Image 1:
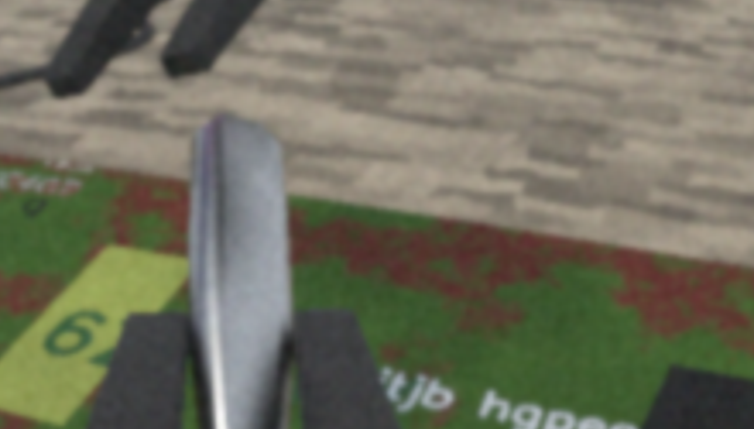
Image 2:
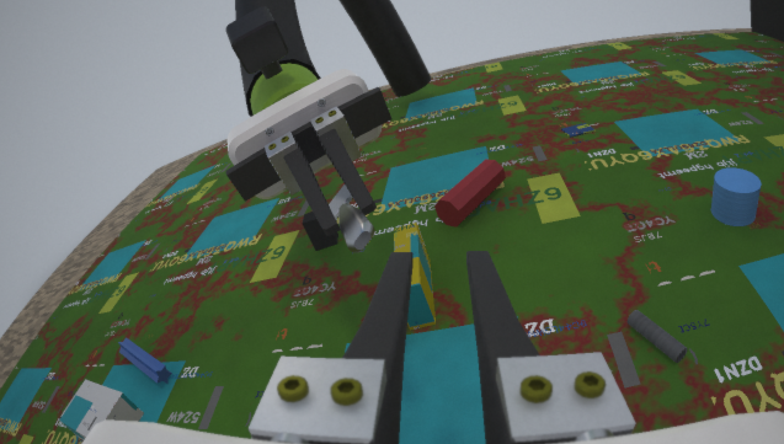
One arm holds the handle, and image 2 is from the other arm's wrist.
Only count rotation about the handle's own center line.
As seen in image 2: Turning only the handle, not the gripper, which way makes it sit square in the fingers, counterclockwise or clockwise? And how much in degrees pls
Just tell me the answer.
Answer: clockwise, 23 degrees

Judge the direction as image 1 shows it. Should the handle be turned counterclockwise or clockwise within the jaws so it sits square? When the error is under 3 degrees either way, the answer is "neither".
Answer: counterclockwise

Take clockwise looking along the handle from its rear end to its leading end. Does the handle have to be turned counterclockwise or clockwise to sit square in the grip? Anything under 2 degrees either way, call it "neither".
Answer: counterclockwise

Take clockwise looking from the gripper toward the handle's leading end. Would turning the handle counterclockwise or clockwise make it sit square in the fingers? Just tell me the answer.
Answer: counterclockwise

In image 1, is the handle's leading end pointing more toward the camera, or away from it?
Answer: away

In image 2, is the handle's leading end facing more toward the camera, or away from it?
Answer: toward
